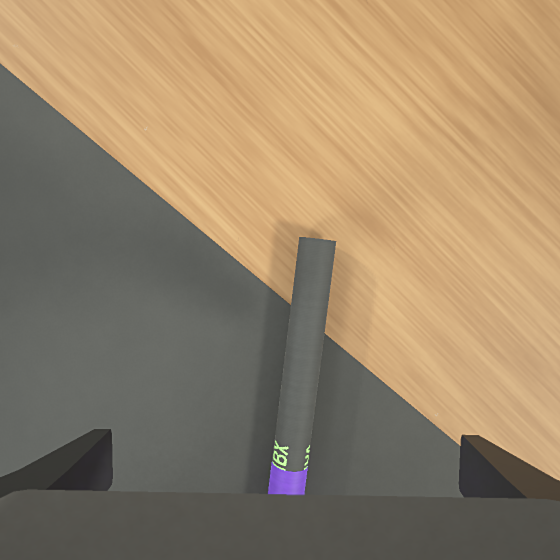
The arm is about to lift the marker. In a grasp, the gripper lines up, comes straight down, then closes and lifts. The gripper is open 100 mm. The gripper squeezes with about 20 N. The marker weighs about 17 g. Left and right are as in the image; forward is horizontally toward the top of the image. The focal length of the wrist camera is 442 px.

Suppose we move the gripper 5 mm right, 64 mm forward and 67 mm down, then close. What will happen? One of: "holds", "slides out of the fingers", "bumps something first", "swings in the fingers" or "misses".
holds

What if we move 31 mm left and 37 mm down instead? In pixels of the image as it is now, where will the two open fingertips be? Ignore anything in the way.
[69, 408] and [337, 412]

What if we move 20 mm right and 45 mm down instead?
[208, 401] and [465, 404]

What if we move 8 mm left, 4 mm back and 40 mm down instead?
[134, 416] and [397, 420]

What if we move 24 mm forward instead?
[109, 374] and [462, 379]

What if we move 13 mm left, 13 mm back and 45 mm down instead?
[124, 434] and [379, 438]

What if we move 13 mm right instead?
[157, 456] and [505, 461]

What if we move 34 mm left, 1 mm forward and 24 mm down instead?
[41, 417] and [332, 422]
